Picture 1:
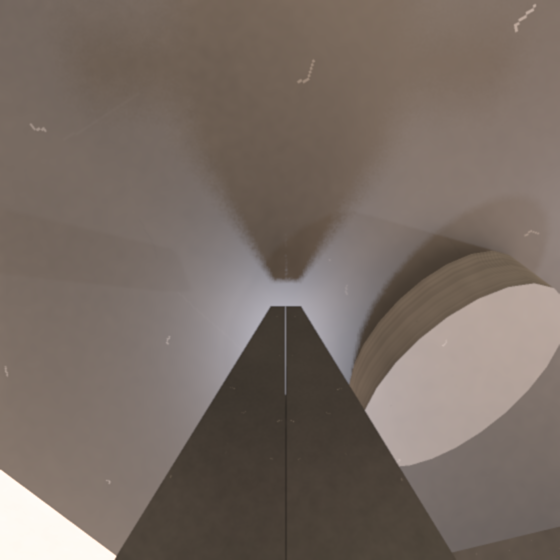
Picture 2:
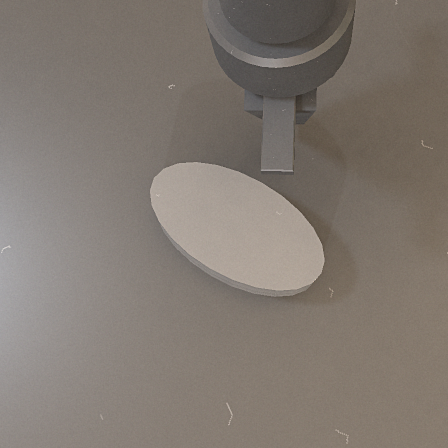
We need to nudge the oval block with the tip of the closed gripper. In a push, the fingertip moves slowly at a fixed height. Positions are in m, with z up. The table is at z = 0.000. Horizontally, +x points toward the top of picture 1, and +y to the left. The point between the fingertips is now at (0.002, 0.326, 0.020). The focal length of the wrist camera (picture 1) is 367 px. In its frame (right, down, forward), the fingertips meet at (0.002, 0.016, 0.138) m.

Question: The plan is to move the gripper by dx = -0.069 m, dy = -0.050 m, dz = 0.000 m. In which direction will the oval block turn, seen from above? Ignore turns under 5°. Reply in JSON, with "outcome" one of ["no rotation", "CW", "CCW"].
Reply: {"outcome": "CCW"}

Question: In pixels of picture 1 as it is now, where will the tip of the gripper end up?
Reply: (392, 447)
